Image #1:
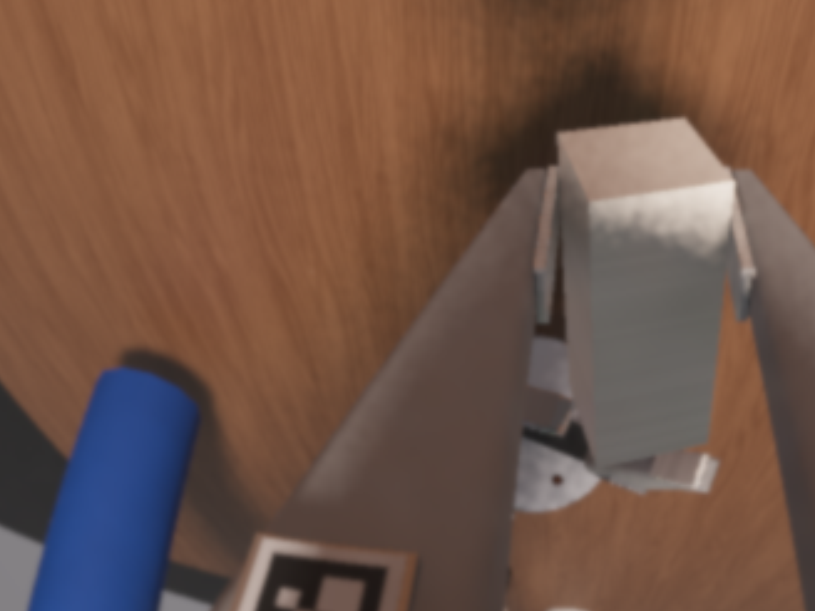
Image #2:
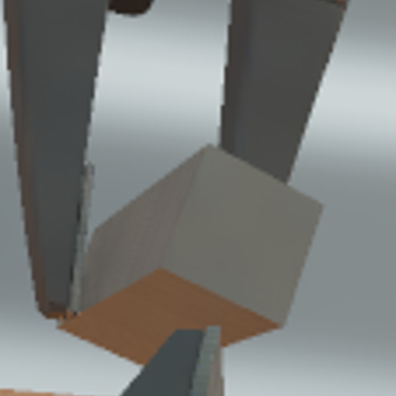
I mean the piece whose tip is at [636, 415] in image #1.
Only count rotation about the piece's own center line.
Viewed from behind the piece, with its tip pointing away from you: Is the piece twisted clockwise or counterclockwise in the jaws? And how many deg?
counterclockwise, 15°
